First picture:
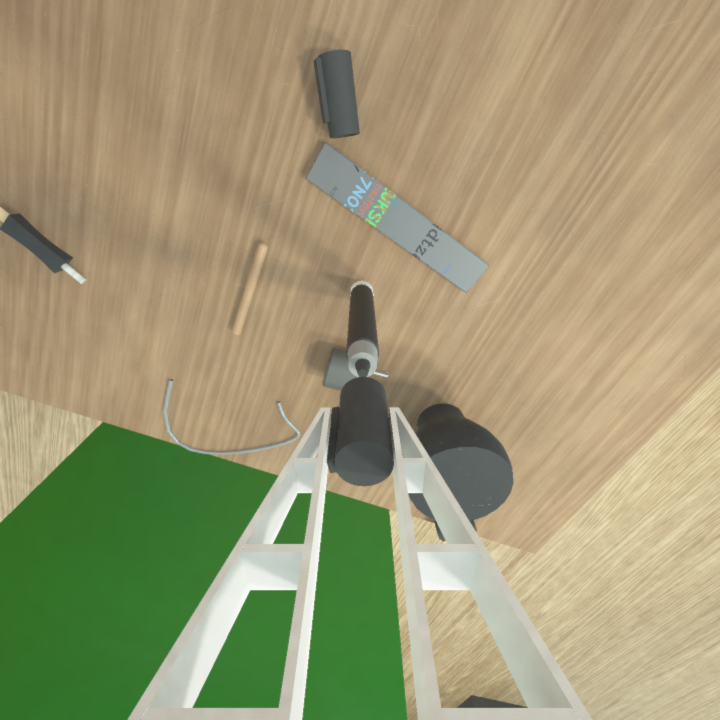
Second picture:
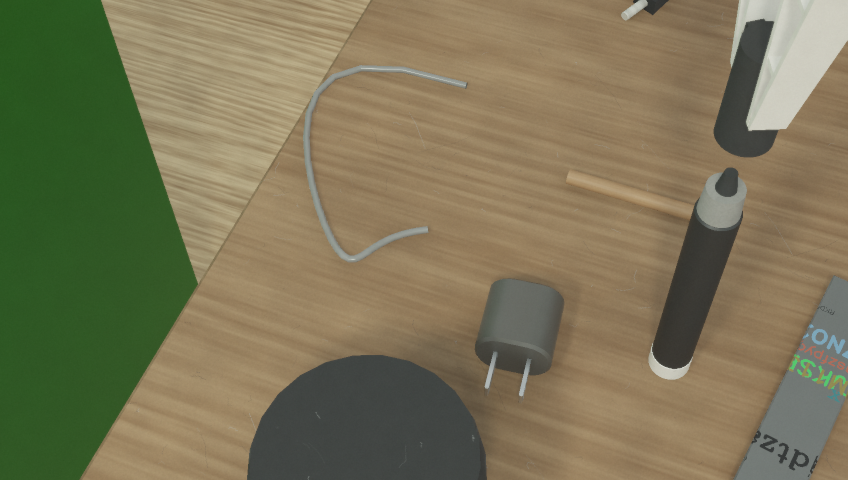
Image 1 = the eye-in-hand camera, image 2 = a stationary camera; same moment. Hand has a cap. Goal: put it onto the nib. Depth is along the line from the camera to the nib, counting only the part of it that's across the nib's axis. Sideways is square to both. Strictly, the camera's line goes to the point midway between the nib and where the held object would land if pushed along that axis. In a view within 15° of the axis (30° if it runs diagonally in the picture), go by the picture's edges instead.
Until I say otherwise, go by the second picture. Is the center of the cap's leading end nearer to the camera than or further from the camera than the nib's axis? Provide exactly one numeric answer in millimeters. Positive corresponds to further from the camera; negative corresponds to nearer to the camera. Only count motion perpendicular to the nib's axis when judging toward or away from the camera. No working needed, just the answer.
0
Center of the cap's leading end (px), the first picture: [363, 396]
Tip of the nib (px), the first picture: [362, 373]
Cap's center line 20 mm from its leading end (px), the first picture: [363, 429]
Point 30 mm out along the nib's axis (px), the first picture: [363, 417]
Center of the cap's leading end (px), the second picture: [743, 135]
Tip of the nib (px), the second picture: [731, 172]
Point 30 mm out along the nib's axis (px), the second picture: [754, 103]
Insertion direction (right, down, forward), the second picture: [0.02, 0.58, 0.81]
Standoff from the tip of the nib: 17 mm
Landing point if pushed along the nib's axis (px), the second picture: [731, 172]
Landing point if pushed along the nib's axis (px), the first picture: [362, 373]
